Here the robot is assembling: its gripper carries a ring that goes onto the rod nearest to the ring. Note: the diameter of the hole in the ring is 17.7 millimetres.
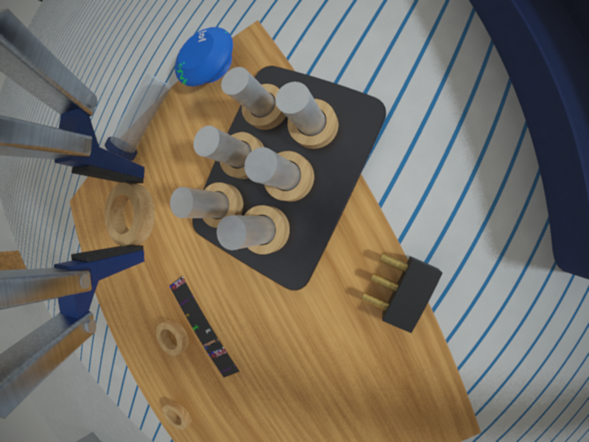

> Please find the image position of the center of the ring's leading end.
[135, 214]

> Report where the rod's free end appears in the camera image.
[181, 202]

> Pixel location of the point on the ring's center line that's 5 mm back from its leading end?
[127, 214]

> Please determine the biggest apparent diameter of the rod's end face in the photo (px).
31 px

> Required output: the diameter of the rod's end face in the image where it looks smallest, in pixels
23 px

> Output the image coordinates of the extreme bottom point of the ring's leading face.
[134, 244]

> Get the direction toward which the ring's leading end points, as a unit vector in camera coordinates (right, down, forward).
[0.29, 0.00, 0.96]

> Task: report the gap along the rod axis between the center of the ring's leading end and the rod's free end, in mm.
24 mm

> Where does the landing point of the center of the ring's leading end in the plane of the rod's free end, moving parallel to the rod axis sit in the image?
[168, 214]

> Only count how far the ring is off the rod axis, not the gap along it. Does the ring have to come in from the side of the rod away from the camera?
Yes

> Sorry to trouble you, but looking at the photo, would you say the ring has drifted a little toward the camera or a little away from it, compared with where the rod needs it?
away
